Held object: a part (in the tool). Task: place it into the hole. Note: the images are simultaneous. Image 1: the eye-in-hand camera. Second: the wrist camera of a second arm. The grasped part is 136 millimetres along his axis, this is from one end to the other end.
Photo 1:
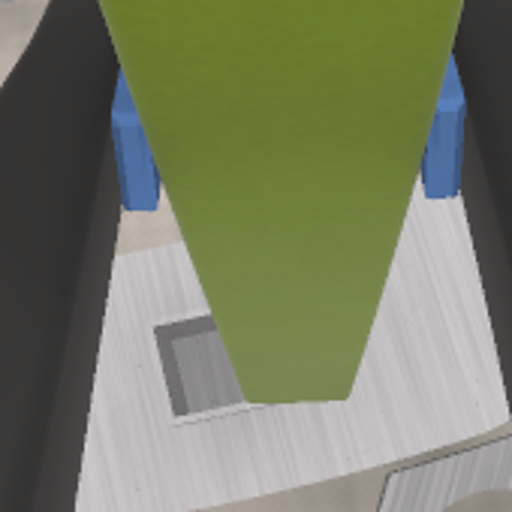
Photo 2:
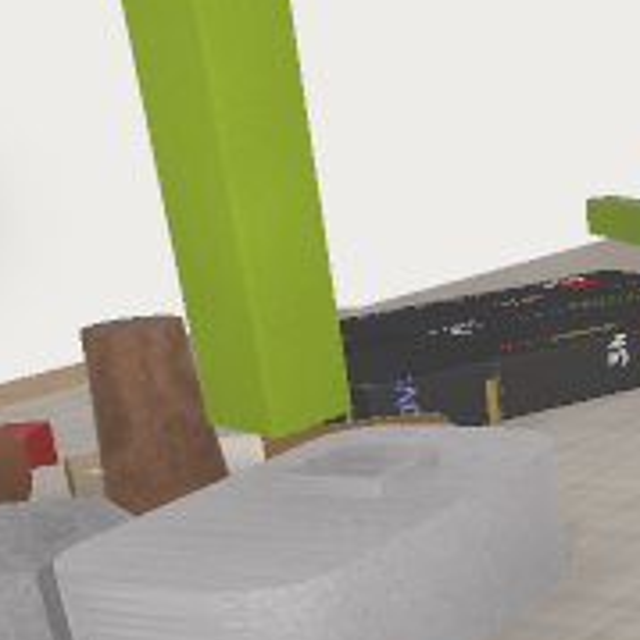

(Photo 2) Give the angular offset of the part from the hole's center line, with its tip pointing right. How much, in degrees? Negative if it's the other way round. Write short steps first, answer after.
Tip at (280, 416)
50 mm back along its center line: (209, 20)
If it were straight, that would be at (207, 19)
The difference has a component of 3.0 px right
At about 8.17 px/mm, that's 3.0 / 8.17 = 0.4 mm
Its rear end leans asin(0.4 / 50) = 0° that way
Answer: 0
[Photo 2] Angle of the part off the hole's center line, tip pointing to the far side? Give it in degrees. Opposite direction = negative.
+5
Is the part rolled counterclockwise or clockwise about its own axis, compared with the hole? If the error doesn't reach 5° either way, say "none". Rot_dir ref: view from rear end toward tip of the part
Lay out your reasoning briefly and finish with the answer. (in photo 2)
Across its tip, its midline runs from (239, 431) to (319, 401)
Matched to the hole, that would run from (248, 432) to (310, 400)
So it's rolled about 13° clockwise
Answer: Clockwise
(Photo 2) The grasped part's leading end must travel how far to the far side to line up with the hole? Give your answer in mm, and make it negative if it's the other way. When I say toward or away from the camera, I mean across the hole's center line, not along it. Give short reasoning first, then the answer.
Tip at (280, 416), hole at (360, 460)
Gap along the axis ≈ 9.8 mm
Pushed straight in, it lands at (292, 483)
Its miss has a component of 14.0 px to the near side
Scale that way ≈ 1.67 px/mm
Offset = 14.0 / 1.67 = 8.4 mm
Answer: +8.4
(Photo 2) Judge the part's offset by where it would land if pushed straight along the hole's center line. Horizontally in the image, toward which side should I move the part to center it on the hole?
The right.
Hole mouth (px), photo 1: (212, 361)
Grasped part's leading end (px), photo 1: (296, 354)
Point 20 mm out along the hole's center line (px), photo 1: (194, 349)
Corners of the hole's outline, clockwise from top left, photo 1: (152, 326), (248, 304), (273, 395), (174, 417)
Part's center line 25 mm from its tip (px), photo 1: (295, 324)
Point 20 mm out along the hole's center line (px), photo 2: (338, 324)
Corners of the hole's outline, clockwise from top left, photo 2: (288, 471), (346, 445), (430, 448), (375, 476)
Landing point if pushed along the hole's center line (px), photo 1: (299, 360)
